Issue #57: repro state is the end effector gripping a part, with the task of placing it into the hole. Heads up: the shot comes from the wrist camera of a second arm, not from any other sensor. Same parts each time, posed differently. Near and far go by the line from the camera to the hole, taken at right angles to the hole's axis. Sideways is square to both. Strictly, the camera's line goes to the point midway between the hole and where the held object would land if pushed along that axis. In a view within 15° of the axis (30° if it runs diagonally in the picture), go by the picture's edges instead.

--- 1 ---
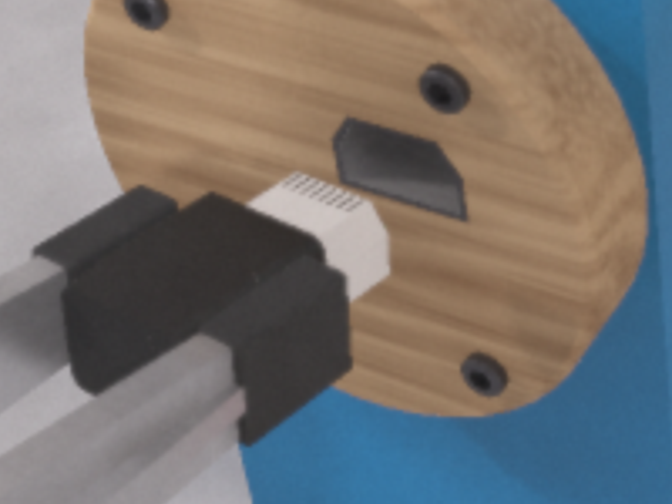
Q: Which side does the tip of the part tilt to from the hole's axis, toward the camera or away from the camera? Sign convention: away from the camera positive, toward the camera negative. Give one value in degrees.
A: 4
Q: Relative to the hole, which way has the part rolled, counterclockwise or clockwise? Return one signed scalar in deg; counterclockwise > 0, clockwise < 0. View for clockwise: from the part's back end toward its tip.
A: 1
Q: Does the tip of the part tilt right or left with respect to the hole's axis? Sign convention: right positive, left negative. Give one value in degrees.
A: 11
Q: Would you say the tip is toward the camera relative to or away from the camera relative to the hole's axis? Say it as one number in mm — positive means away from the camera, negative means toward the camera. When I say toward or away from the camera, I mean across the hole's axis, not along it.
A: 2.7
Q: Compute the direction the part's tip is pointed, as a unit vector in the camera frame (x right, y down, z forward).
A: [0.62, -0.35, 0.70]

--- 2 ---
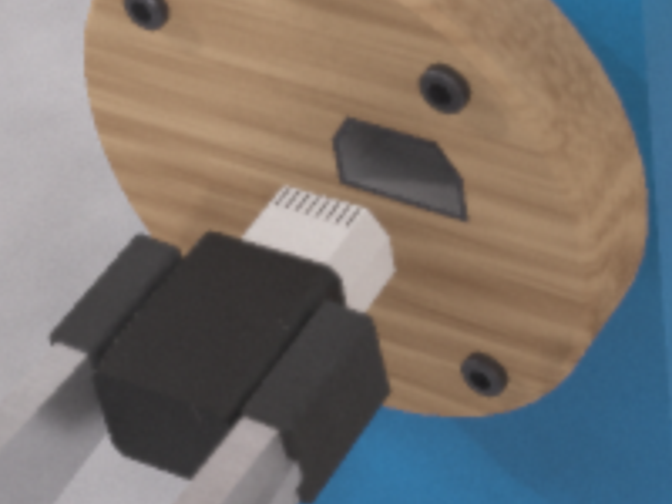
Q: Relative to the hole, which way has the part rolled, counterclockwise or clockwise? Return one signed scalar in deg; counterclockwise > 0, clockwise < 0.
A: -1
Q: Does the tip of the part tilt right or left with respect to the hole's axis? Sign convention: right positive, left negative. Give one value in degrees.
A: -3
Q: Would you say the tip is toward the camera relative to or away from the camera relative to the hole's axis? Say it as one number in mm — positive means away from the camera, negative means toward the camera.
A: 3.5
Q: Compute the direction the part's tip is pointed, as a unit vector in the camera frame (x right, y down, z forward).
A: [0.47, -0.55, 0.69]

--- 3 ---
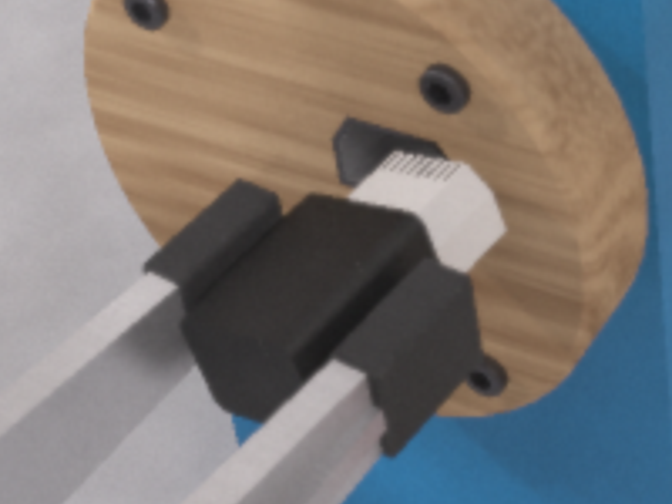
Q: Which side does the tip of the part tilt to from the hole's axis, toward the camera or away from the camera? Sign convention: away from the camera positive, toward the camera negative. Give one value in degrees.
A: -4
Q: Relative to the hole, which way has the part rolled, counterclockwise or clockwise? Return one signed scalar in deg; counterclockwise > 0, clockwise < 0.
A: 14
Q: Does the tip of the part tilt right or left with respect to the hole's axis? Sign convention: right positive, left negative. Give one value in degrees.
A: 4
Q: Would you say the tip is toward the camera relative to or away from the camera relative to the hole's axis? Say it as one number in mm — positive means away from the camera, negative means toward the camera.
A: -5.9
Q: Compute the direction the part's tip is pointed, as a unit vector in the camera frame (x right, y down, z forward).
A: [0.60, -0.52, 0.61]

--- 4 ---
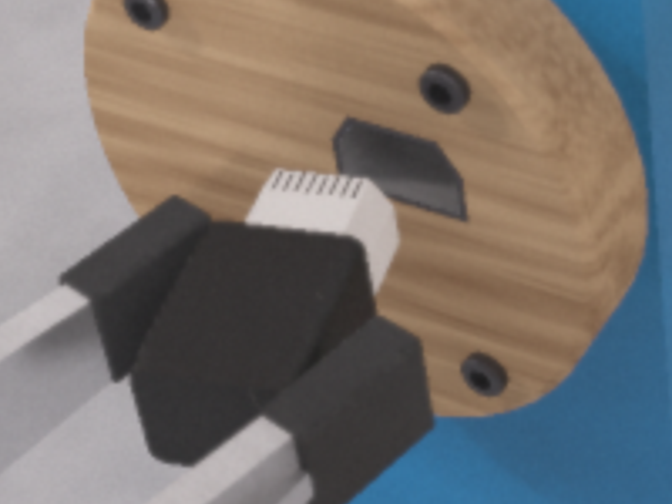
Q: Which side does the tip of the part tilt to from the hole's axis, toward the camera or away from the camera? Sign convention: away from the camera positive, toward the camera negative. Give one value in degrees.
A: 9
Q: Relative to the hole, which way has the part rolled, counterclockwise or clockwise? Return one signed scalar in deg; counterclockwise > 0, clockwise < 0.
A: 0
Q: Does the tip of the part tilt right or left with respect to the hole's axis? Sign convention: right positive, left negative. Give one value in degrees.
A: -11
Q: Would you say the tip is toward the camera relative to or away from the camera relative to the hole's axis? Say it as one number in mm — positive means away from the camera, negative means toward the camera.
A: -4.4
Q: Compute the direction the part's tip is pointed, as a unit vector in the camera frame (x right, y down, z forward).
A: [0.29, -0.56, 0.78]

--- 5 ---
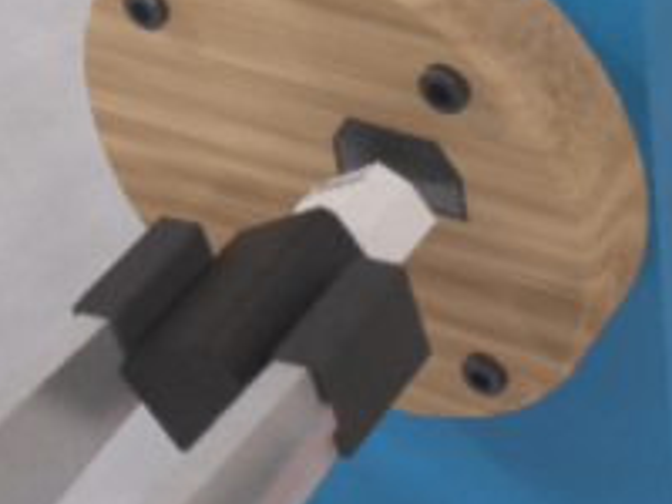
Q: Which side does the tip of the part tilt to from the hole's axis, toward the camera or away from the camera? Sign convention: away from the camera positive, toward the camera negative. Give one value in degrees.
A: 0
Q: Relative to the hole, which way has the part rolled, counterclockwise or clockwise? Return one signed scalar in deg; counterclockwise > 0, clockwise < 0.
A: 33
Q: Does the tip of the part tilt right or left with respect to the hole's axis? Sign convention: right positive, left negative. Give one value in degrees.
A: 0
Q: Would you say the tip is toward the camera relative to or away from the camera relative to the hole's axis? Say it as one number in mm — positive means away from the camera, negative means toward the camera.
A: -1.8
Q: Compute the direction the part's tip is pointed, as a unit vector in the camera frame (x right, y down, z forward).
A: [0.52, -0.53, 0.68]

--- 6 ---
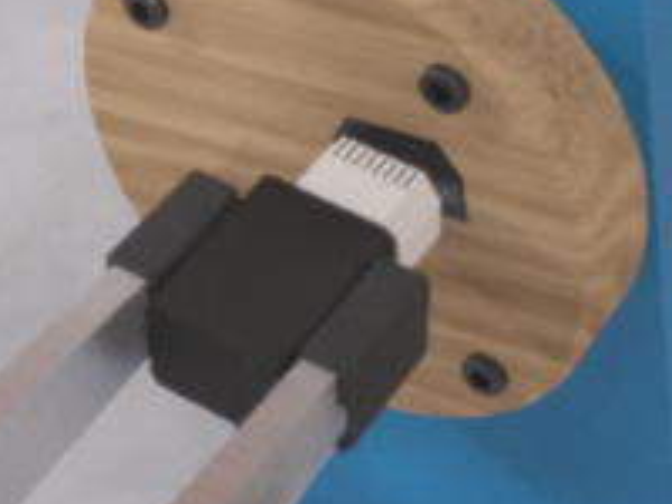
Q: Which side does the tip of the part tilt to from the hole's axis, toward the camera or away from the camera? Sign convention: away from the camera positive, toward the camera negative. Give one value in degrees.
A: 0
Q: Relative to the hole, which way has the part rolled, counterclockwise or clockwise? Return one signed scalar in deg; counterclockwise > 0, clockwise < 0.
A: -10
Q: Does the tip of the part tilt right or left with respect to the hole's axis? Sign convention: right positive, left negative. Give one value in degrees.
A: 0
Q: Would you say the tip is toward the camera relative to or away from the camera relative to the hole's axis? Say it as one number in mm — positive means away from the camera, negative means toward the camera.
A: -0.3
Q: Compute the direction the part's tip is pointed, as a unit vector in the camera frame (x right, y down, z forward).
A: [0.52, -0.53, 0.67]

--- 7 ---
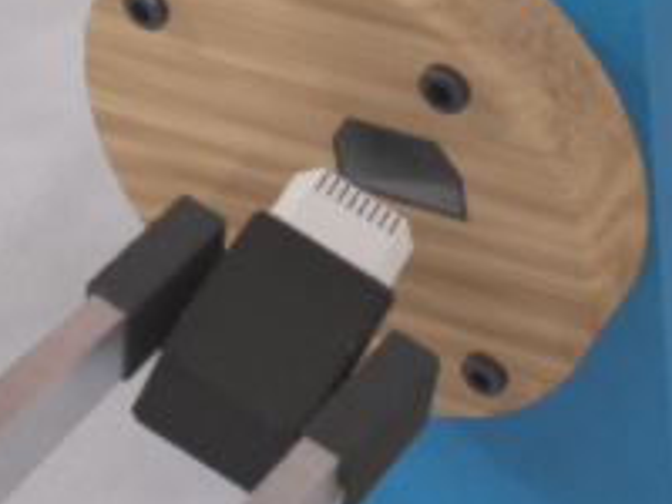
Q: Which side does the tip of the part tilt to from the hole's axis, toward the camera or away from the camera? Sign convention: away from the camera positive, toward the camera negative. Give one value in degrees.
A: 5
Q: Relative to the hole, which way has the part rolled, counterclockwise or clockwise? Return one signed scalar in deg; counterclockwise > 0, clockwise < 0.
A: -30
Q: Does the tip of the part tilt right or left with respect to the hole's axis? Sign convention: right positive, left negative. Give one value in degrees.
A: -7
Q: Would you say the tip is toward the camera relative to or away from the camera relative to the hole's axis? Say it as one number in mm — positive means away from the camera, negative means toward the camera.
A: -0.2
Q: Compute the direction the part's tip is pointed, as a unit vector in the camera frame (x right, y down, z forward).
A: [0.39, -0.55, 0.74]

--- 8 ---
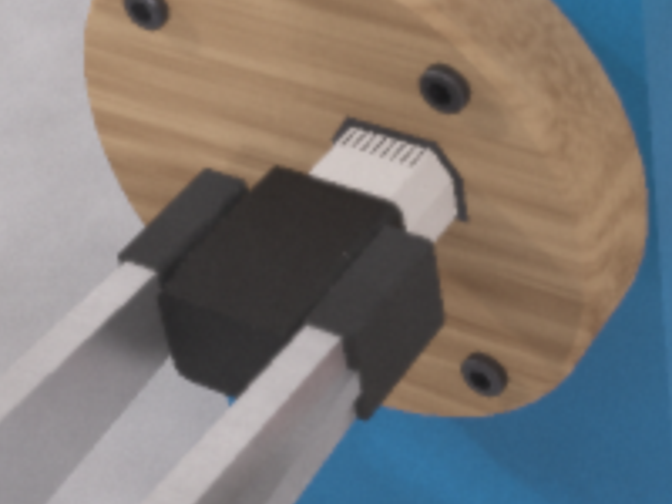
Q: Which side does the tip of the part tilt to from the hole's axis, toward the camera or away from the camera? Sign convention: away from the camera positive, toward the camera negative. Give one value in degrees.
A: 0
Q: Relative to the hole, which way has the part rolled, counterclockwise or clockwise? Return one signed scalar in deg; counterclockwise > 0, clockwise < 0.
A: 0
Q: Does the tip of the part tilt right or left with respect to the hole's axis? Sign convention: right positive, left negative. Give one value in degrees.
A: 0
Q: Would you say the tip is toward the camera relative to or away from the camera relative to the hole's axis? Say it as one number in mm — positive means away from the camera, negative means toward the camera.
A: 0.0
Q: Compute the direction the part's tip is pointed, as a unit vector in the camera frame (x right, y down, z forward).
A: [0.52, -0.53, 0.68]
